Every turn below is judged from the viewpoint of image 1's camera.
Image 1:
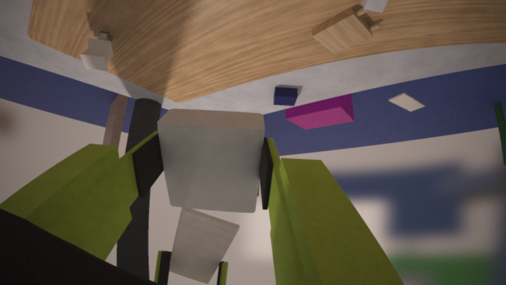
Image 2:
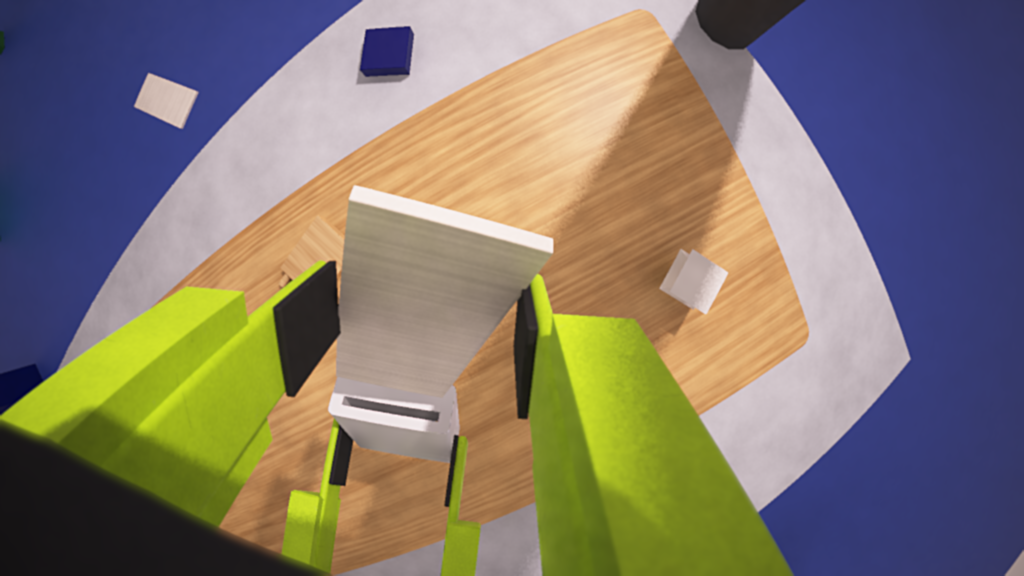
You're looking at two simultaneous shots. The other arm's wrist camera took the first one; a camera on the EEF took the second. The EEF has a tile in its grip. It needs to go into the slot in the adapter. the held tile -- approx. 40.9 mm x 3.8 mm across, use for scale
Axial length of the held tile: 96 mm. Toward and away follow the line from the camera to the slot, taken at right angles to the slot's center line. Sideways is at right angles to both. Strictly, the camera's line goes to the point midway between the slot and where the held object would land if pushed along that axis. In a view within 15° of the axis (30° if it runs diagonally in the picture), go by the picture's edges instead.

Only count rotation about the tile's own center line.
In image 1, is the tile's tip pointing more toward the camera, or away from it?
toward
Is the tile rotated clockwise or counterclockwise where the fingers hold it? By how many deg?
0°
